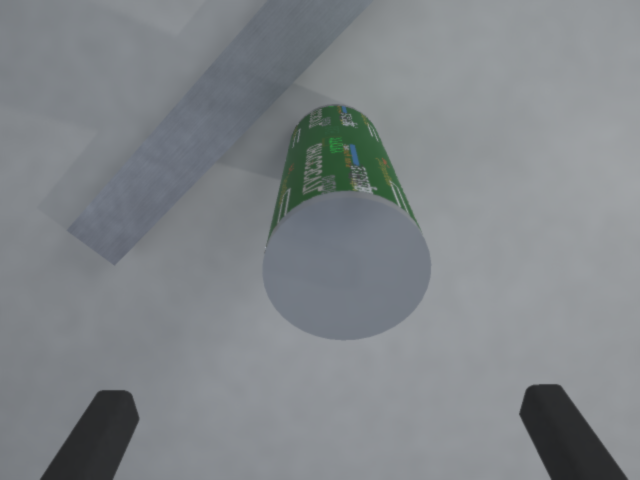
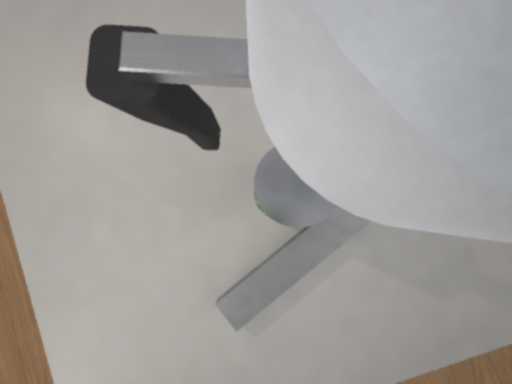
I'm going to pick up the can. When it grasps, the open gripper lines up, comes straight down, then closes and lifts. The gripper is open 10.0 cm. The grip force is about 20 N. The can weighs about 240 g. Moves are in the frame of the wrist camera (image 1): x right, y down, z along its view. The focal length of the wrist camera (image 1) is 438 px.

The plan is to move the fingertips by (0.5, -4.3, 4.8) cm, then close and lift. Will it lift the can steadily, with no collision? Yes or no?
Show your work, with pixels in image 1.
Open fingertips: (204, 242) and (477, 237)
Their height above the table: 10.8 cm
Way in: clear.
The fingers overlap it by 2.6 cm from their tips.
Width at the pads: 5.2 cm
Once gripped, the pads press on it head-on.
Weight: about 240 g
Center of mass: (338, 194), 0.1 cm horizontally from the middle of where it's gripped
The pads can hold that.
Answer: Yes

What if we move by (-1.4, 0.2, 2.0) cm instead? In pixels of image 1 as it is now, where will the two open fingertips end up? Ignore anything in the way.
(118, 388) and (446, 383)

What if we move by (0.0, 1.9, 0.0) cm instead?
(136, 478) and (522, 473)
